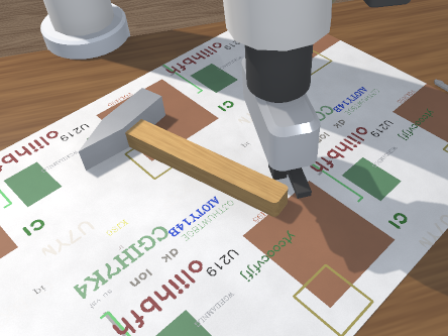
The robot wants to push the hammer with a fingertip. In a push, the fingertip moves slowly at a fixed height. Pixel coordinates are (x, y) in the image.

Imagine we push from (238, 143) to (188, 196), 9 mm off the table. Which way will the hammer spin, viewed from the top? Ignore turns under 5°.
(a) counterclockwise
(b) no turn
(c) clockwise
c
